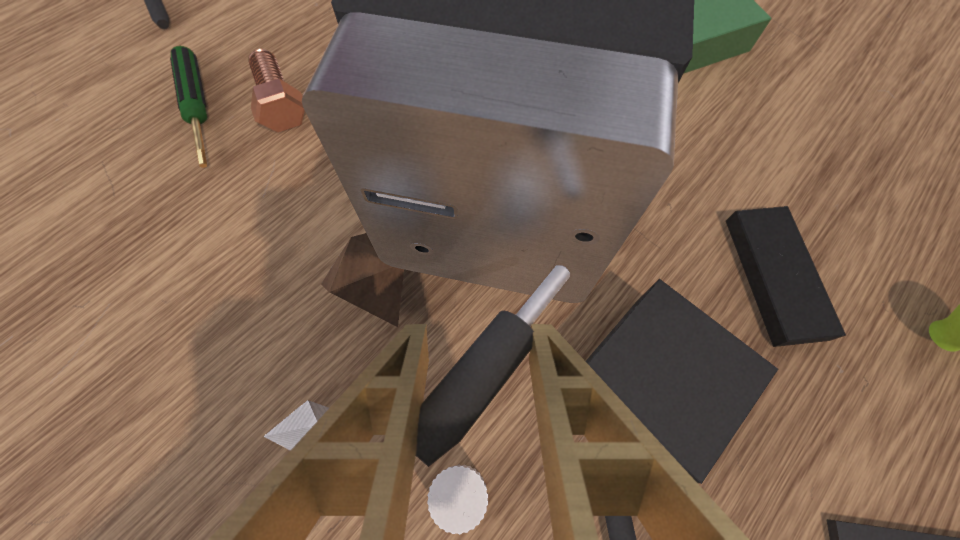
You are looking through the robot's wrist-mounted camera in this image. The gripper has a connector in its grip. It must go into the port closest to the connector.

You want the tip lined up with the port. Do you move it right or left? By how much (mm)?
4 mm right
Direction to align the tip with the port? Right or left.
right
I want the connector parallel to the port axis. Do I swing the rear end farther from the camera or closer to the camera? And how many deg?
10.3° farther
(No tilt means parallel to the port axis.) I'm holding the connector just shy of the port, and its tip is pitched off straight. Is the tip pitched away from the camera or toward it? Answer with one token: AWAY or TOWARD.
AWAY
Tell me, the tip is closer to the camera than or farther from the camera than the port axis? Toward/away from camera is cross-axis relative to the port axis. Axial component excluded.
closer
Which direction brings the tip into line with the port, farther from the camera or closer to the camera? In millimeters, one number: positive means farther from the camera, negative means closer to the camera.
2
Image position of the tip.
(563, 270)
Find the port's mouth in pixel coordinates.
(584, 237)
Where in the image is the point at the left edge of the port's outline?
(575, 235)
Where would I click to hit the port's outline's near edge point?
(585, 232)
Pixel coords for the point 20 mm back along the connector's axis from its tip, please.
(512, 334)
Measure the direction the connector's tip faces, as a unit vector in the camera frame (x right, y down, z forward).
[0.62, -0.67, 0.40]
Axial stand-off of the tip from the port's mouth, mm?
10 mm
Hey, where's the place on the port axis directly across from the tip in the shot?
(578, 275)
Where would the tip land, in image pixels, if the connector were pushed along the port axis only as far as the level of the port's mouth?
(569, 231)
